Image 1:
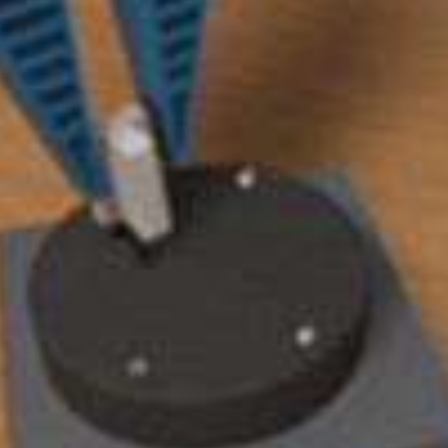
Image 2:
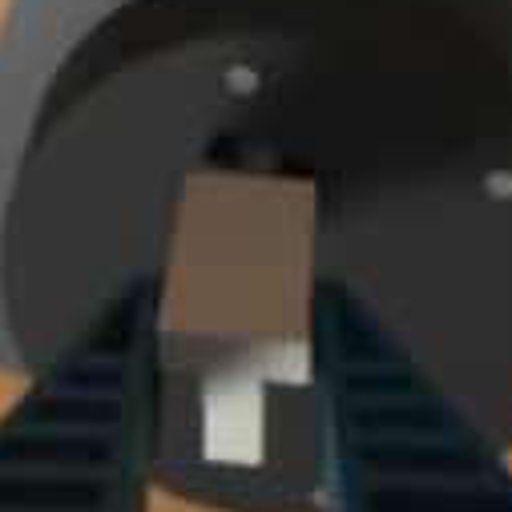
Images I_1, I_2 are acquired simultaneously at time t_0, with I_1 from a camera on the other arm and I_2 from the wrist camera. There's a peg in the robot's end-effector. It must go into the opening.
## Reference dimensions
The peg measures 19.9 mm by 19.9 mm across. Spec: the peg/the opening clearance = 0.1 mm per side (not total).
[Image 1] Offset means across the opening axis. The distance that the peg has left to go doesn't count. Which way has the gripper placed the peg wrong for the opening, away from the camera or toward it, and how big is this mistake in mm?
Away from the camera, 1.3 mm.
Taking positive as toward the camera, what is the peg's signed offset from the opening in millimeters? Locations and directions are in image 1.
-1.3 mm
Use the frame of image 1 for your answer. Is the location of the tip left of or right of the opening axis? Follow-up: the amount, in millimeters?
0.1 mm left
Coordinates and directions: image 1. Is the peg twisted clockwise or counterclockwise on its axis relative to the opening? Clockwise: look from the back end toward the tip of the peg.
counterclockwise
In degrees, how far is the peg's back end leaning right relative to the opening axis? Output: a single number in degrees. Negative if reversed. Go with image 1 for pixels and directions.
-3
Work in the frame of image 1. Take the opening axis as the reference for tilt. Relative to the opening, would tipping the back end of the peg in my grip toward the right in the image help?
Yes
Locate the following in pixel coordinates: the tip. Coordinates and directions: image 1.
(141, 217)
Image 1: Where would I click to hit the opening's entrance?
(145, 242)
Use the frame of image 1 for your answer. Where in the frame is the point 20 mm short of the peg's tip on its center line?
(128, 164)
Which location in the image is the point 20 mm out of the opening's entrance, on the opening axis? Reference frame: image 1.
(137, 190)
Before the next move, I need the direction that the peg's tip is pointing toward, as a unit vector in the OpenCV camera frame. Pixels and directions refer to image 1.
[0.18, 0.82, 0.55]
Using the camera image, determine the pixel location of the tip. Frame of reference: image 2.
(250, 231)
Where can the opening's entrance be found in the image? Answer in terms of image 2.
(248, 198)
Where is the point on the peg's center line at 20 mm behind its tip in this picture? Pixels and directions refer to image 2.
(239, 333)
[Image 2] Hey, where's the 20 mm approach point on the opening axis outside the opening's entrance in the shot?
(245, 293)
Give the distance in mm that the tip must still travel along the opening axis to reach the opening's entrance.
8.9 mm
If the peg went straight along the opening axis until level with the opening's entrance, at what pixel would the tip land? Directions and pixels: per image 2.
(251, 192)
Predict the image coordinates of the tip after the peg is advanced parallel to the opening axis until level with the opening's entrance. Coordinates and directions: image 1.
(144, 240)
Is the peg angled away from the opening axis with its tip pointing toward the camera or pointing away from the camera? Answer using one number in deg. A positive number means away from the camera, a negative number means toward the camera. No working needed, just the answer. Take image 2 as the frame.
1
